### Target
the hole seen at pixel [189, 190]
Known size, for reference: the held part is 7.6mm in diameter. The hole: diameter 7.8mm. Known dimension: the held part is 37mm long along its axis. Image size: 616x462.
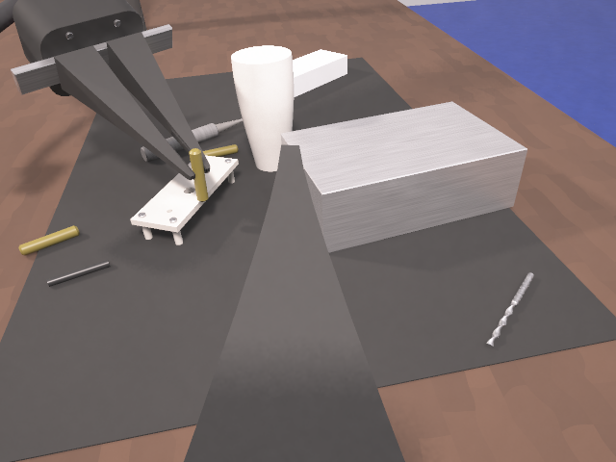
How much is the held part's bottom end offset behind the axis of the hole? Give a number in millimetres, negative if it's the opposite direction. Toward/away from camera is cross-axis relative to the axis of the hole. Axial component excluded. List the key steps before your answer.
Lower end at (203, 200), hole at (189, 190)
Gap along the axis ≈ 1.7 mm
Pushed straight in, it lands at (203, 202)
Its miss has a component of 14.3 px toward the viewer
Scale that way ≈ 0.75 px/mm
Offset = 14.3 / 0.75 = 19.1 mm
Answer: -19.1

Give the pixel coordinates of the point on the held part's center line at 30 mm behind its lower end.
(196, 160)

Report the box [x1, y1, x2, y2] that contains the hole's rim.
[183, 187, 194, 193]

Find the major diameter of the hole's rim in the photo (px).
11 px

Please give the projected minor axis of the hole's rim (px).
6 px

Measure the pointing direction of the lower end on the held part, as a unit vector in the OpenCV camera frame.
[0.01, 0.81, 0.58]
